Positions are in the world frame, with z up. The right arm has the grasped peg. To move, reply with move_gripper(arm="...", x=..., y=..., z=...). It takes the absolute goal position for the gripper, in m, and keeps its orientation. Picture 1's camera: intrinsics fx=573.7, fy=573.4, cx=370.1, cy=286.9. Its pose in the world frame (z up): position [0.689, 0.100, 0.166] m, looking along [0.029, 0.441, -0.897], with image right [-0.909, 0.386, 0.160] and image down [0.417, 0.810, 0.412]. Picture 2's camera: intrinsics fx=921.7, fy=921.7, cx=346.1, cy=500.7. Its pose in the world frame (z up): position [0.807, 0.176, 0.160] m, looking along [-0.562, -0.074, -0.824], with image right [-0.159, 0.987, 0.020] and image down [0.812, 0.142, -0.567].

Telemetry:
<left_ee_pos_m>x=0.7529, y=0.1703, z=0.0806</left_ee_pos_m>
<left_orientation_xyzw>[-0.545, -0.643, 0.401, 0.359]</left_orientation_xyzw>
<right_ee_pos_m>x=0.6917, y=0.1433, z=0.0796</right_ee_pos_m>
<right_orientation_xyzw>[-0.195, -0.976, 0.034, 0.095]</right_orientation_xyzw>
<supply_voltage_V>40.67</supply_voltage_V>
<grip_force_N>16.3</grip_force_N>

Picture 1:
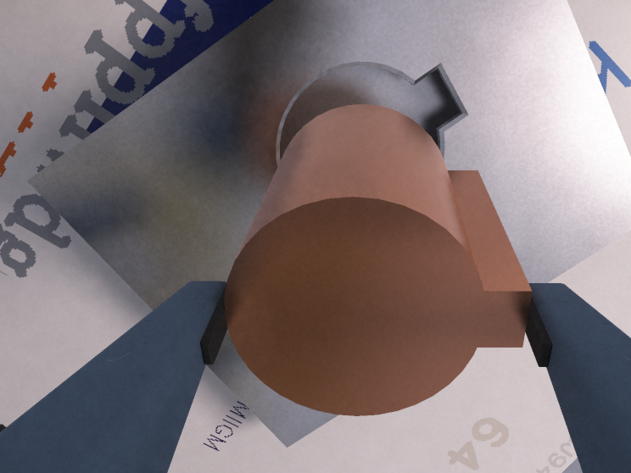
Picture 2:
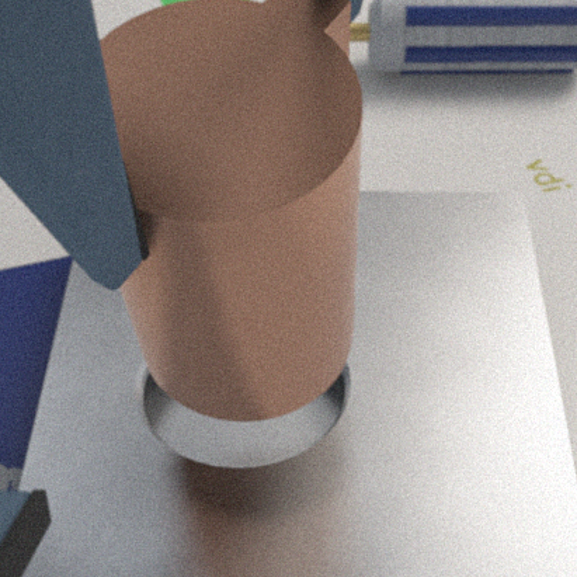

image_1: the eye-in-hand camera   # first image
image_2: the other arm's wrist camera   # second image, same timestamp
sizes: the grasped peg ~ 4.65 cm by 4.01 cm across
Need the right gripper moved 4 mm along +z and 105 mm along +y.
move_gripper(arm="right", x=0.6917, y=0.2483, z=0.0836)

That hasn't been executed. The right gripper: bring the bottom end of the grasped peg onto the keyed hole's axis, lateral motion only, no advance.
move_gripper(arm="right", x=0.6872, y=0.1401, z=0.0796)
